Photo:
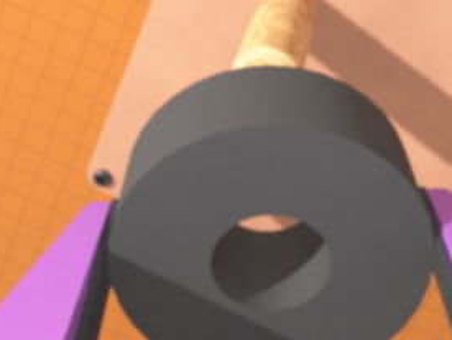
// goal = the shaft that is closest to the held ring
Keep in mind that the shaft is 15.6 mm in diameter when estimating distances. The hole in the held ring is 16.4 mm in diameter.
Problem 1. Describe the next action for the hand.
Swing the held ring's back end 10 degrees left, pivoting on its leading end. Move the held ring 5.4 mm left and 5.1 mm away from the camera. Then push it straight on.
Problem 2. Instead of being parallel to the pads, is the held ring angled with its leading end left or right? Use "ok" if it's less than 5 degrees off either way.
ok
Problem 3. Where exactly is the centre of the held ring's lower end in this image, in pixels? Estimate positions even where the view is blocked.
[268, 188]
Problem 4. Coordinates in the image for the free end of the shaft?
[264, 84]
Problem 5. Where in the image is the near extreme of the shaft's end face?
[271, 59]
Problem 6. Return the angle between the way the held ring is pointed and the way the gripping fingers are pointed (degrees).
0 degrees
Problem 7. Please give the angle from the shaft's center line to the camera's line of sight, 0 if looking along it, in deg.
29 degrees
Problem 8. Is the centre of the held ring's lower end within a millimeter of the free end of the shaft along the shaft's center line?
No
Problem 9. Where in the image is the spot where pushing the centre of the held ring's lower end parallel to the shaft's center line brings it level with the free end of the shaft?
[294, 70]
